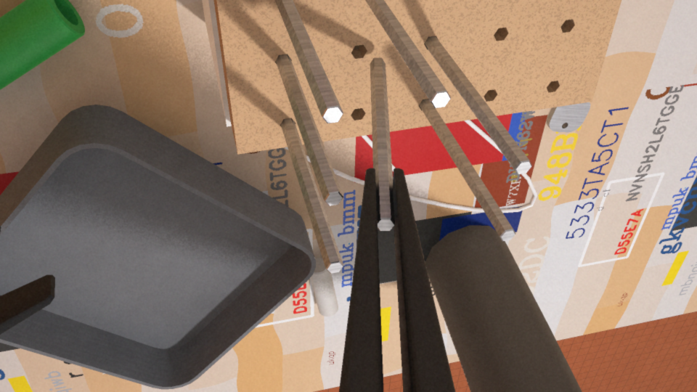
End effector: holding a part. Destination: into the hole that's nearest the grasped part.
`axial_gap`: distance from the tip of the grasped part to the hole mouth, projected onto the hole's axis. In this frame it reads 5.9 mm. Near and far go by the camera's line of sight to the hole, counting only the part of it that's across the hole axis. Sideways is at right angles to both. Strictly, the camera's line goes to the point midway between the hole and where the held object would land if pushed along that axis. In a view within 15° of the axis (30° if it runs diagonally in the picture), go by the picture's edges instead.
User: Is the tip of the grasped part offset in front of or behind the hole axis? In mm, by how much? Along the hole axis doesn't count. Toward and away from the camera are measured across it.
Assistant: behind, 3 mm
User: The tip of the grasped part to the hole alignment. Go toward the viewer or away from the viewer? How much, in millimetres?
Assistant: toward, 3 mm
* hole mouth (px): (359, 51)
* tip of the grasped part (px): (377, 63)
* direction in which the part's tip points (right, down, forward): [0.01, -0.67, 0.74]
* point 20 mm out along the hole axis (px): (377, 84)
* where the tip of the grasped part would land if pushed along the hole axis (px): (372, 53)
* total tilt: 15°
